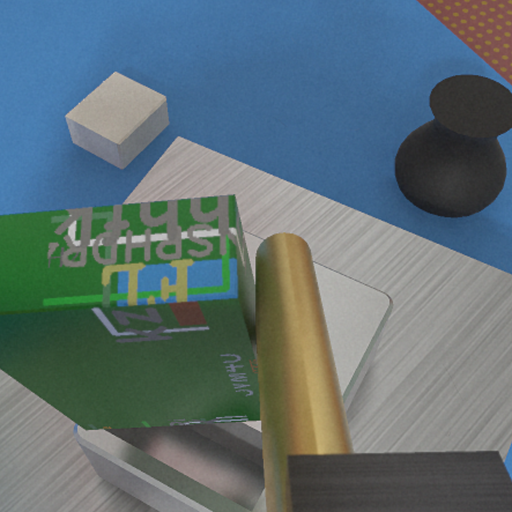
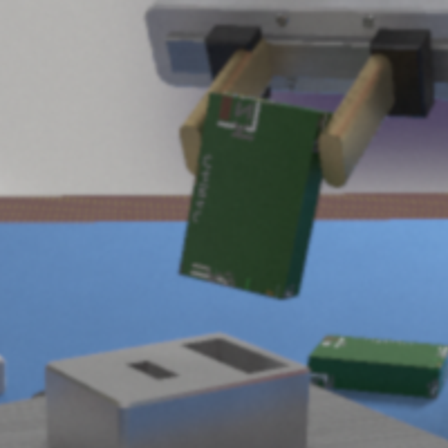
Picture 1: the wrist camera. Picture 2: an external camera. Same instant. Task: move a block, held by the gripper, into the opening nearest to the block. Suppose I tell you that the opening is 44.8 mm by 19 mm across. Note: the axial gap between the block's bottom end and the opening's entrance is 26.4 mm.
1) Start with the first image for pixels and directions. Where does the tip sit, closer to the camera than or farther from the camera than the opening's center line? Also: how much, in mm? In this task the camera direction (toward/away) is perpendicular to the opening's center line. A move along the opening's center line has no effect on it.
farther, 1 mm

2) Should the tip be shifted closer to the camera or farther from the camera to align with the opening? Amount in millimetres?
closer, 1 mm

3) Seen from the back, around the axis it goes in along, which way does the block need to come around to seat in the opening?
Clockwise

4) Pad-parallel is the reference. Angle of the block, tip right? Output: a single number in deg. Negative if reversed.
7

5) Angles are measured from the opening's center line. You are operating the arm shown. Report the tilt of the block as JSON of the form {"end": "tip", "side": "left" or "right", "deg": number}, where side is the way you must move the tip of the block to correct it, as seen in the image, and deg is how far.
{"end": "tip", "side": "left", "deg": 8}

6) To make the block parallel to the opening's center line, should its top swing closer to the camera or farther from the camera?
farther

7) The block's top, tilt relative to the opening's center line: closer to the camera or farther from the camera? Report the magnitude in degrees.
closer, 6°
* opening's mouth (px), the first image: (192, 436)
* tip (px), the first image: (178, 391)
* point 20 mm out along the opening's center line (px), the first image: (187, 406)
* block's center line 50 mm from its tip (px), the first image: (114, 298)
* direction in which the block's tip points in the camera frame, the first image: [0.11, 0.38, 0.92]
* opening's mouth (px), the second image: (233, 355)
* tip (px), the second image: (238, 285)
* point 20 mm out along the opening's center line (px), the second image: (235, 302)
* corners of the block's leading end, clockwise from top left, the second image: (177, 274), (196, 271), (299, 296), (282, 301)
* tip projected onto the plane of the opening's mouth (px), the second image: (236, 356)
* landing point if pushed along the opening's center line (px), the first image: (187, 432)

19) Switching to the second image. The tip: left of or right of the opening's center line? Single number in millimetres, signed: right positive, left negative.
1
